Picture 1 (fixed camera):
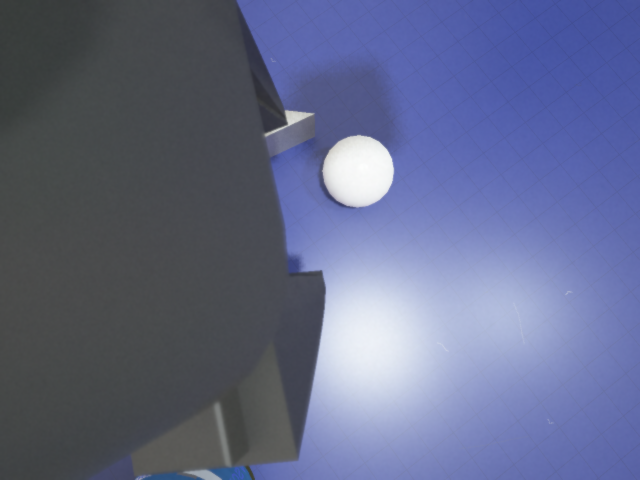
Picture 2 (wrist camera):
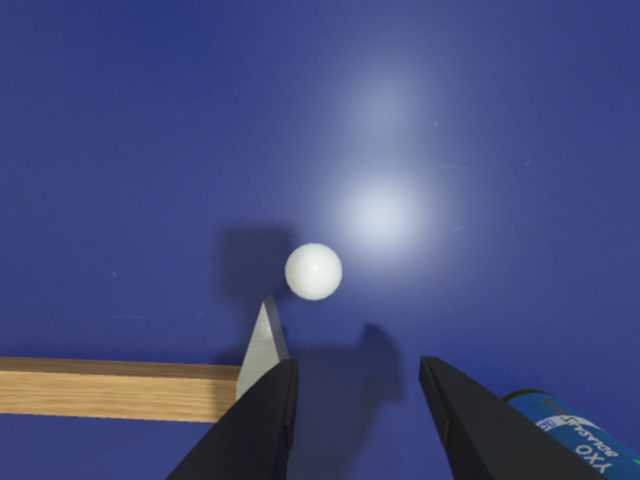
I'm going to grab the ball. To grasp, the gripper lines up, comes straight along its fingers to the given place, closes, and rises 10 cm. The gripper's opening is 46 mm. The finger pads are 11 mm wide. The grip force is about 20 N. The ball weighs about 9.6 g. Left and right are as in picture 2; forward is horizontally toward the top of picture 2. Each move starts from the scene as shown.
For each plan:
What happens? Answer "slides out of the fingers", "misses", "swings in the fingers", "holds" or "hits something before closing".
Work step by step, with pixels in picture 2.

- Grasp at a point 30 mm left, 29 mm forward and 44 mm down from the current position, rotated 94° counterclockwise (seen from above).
Open fingertips: (289, 233) and (298, 320)
Their height above the table: 26 mm
Way in: clear.
The fingers overlap it by 7 mm from their tips.
They meet a corner or a slope.
That's too steep for friction to hold.
Answer: slides out of the fingers

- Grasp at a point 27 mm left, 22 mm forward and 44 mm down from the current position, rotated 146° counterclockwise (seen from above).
Open fingertips: (261, 267) and (335, 314)
Their height above the table: 25 mm
Way in: clear.
The fingers overlap it by 8 mm from their tips.
They meet a corner or a slope.
That's too steep for friction to hold.
Answer: slides out of the fingers
